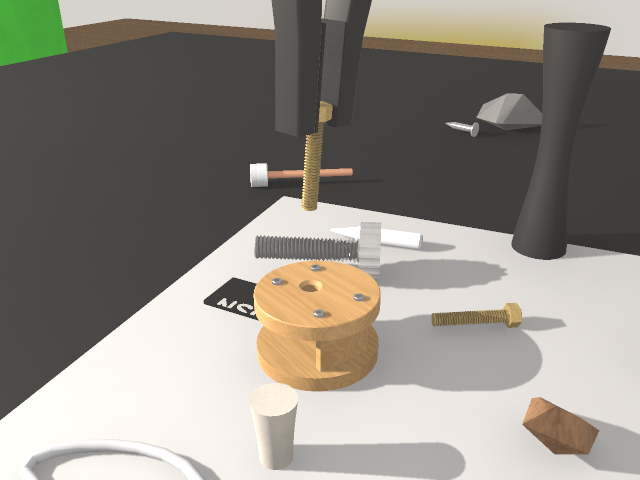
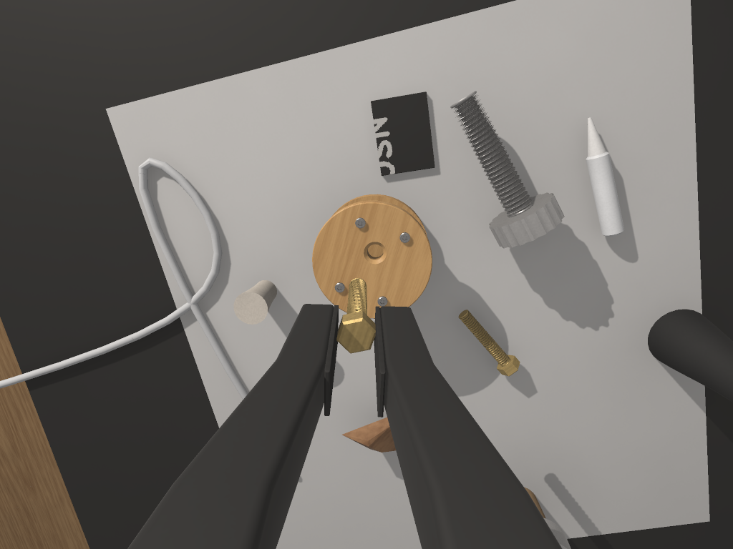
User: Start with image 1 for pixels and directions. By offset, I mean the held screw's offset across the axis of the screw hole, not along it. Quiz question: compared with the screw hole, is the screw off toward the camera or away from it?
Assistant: Toward it
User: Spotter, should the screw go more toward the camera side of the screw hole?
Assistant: No
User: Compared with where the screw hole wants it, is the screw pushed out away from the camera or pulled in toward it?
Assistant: Pulled in
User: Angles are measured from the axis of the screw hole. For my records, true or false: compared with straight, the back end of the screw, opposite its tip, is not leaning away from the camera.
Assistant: False
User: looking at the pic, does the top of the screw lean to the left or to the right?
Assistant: right
